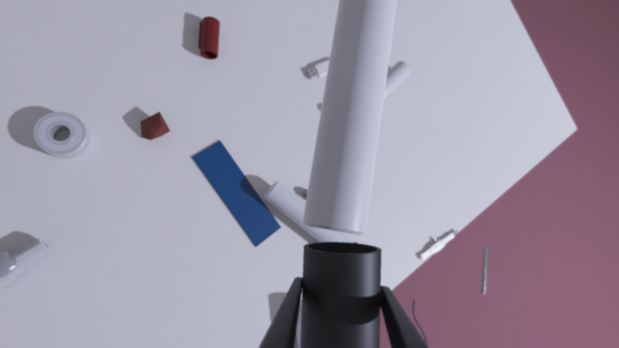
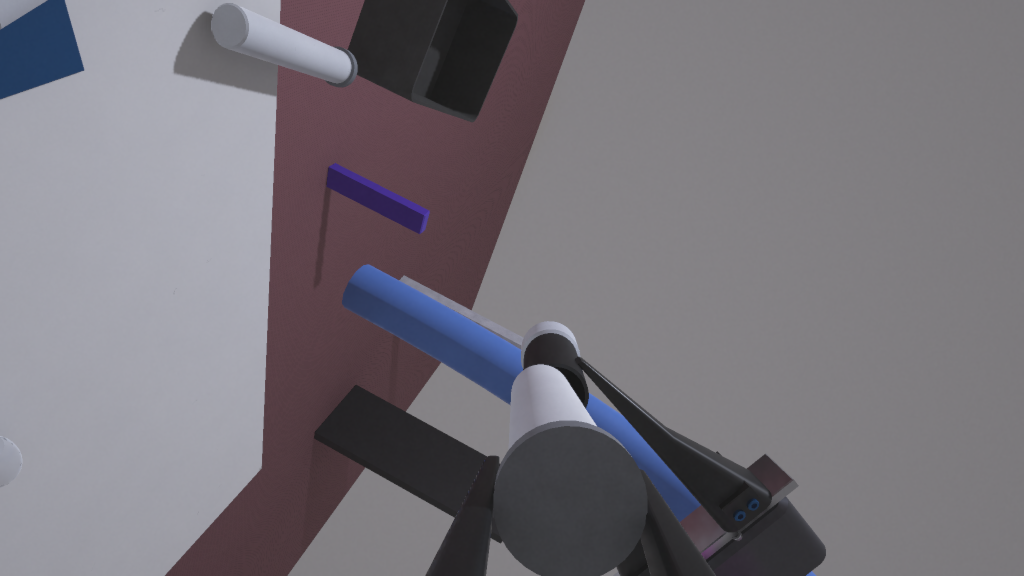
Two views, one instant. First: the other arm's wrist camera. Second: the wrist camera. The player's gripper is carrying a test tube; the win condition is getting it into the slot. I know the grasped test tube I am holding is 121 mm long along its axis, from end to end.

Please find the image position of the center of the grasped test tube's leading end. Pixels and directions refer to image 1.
(333, 230)
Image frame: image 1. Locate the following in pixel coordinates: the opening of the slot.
(342, 247)
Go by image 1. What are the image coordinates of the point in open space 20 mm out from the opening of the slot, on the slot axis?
(343, 190)
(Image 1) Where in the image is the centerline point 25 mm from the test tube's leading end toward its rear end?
(343, 164)
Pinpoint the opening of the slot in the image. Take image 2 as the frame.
(555, 395)
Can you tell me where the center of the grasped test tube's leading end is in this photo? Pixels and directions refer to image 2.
(540, 393)
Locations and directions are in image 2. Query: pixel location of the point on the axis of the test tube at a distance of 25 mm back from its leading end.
(543, 405)
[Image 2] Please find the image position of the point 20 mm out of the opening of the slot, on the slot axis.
(557, 413)
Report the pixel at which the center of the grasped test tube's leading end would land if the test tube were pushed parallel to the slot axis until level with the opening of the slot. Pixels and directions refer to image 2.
(540, 389)
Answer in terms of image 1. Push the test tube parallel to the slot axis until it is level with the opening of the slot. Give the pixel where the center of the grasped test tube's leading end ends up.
(332, 244)
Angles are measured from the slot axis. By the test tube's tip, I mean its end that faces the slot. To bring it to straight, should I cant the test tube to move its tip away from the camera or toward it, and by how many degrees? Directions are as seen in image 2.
Tip toward the camera, 9°
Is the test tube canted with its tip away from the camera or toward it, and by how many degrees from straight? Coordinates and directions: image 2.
Tip away from the camera, 9°
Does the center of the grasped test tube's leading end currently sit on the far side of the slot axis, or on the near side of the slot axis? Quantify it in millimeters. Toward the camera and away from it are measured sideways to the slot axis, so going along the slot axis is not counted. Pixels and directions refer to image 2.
3.0 mm to the near side
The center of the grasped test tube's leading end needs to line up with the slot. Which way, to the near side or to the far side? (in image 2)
far side
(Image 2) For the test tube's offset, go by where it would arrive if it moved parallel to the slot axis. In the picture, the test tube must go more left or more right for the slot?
More right
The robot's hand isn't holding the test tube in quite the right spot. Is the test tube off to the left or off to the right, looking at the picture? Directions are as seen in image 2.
It's off to the left.
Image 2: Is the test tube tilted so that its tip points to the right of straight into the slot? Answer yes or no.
no
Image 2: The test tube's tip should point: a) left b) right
b
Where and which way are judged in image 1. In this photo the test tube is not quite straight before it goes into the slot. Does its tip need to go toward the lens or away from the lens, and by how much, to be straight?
Away from the lens, 7°
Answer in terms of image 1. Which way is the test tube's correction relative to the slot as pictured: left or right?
Right
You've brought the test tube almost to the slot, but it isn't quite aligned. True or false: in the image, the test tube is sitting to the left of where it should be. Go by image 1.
True
